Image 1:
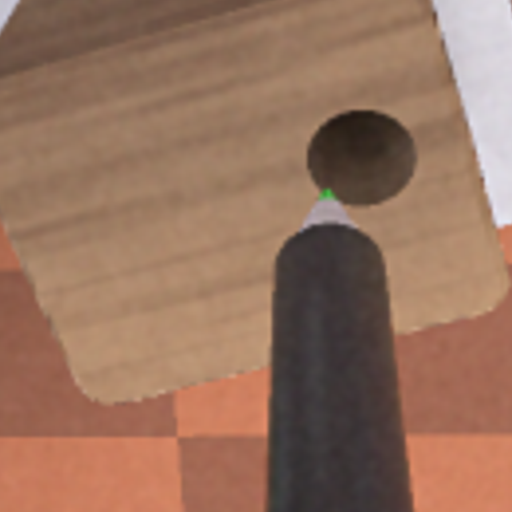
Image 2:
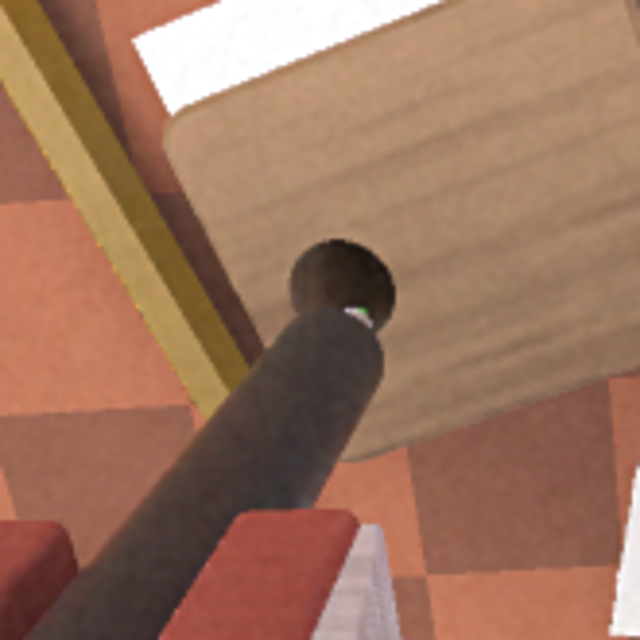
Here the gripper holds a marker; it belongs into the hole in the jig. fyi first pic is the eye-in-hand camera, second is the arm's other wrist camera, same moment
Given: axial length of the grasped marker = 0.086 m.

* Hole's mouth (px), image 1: (361, 158)
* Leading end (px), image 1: (326, 194)
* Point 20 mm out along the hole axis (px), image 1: (369, 256)
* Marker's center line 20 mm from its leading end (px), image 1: (330, 299)
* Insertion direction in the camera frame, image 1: [0.01, -0.37, 0.93]
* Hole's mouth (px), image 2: (342, 292)
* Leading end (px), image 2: (362, 312)
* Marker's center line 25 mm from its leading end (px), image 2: (307, 394)
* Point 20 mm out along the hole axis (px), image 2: (300, 343)
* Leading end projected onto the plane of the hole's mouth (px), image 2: (377, 292)
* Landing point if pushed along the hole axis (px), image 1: (325, 156)
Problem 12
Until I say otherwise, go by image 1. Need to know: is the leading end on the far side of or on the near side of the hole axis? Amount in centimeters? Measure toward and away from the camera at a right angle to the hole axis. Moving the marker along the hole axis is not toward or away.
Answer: 0.05 cm to the near side
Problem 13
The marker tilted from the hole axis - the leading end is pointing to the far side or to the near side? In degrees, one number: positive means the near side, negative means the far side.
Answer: -1
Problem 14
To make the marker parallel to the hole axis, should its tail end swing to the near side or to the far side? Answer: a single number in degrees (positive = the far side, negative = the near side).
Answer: 1
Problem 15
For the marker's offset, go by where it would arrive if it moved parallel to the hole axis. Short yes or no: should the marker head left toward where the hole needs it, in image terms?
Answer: No
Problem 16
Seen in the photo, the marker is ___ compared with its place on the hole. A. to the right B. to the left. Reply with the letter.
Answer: B
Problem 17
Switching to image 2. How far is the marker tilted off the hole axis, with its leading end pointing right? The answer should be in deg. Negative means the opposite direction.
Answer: 0
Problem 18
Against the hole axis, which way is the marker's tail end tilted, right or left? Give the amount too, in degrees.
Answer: 0°
